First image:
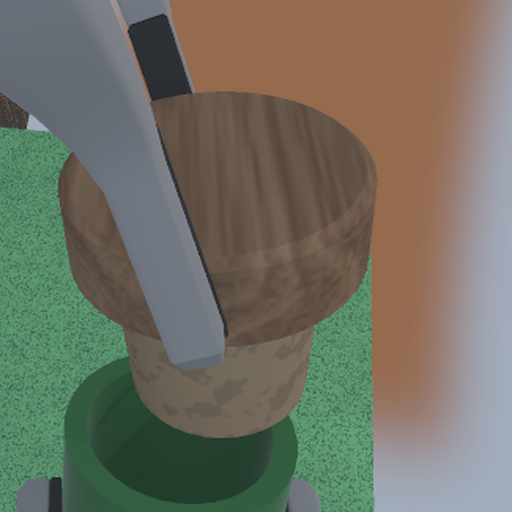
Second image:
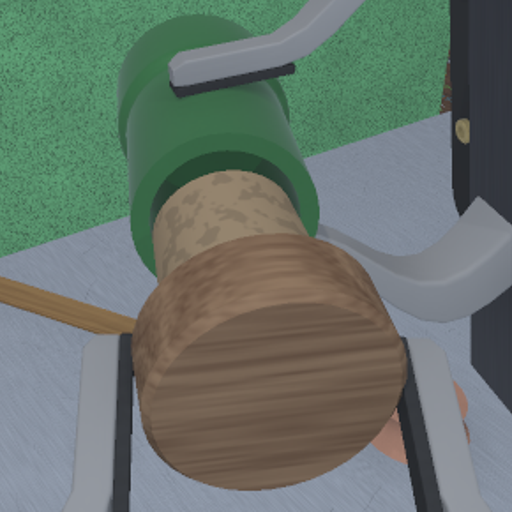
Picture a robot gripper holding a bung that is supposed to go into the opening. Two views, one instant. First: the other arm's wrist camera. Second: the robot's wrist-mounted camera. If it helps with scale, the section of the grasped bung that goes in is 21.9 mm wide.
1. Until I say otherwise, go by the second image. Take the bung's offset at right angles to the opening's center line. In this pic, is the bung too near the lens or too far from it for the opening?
Too near
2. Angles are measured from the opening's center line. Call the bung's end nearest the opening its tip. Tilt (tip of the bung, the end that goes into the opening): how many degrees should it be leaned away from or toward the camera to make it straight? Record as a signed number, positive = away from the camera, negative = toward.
9°
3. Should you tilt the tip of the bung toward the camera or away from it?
away
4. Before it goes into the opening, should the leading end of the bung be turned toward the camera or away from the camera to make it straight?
away
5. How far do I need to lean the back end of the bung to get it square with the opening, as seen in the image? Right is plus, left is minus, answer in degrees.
-4°
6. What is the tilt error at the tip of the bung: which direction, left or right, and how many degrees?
Left, 4°
